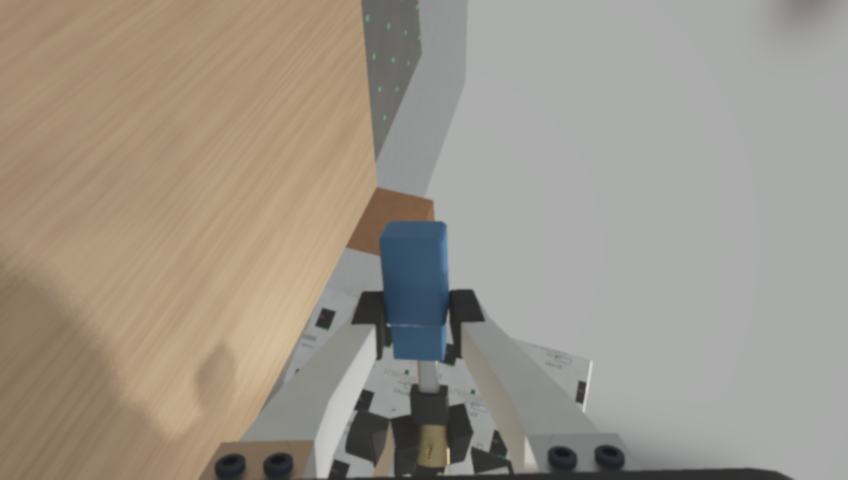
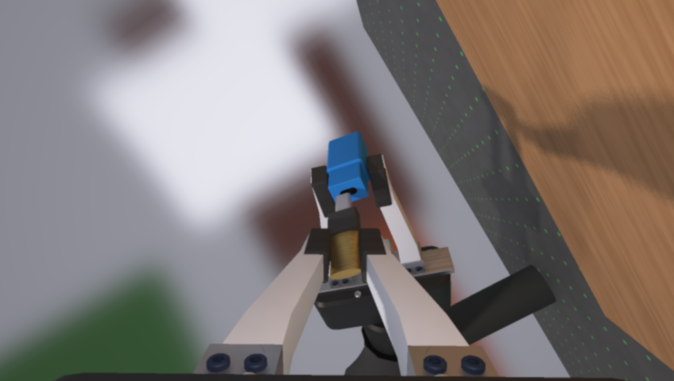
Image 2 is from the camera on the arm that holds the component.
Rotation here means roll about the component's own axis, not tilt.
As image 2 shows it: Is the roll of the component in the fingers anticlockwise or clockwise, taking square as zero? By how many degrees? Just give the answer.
anticlockwise, 21 degrees
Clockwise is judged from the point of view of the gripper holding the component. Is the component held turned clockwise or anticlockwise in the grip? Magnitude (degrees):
anticlockwise, 21 degrees
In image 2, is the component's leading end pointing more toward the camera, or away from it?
away
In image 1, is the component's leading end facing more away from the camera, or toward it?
toward
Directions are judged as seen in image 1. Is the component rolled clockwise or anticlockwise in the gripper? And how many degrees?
clockwise, 21 degrees
